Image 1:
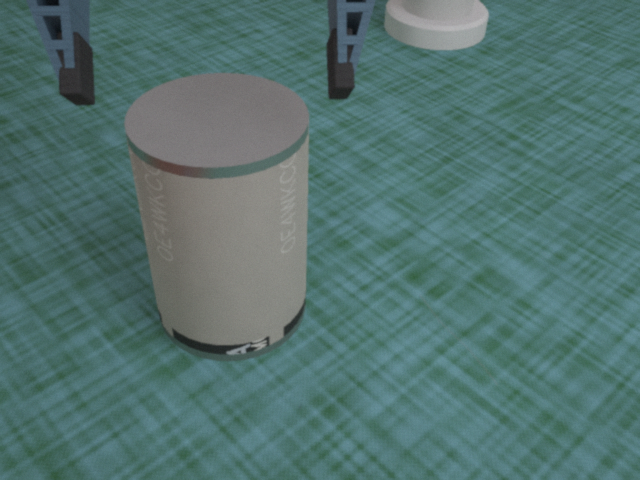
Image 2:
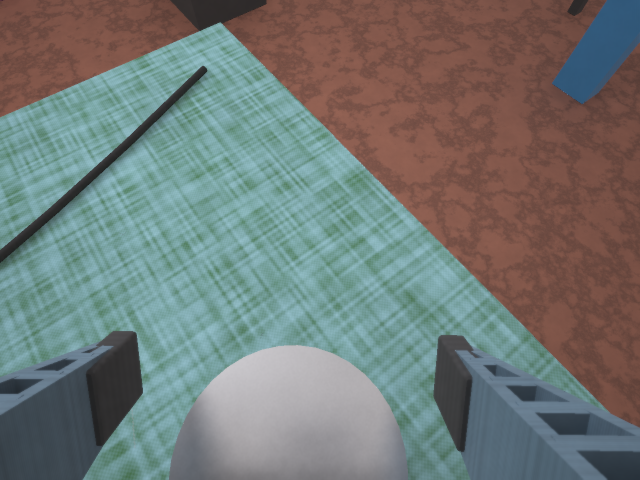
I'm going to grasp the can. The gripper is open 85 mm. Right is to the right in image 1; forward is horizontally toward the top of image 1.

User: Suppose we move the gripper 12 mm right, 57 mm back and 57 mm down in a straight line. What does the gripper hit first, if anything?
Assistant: Nothing
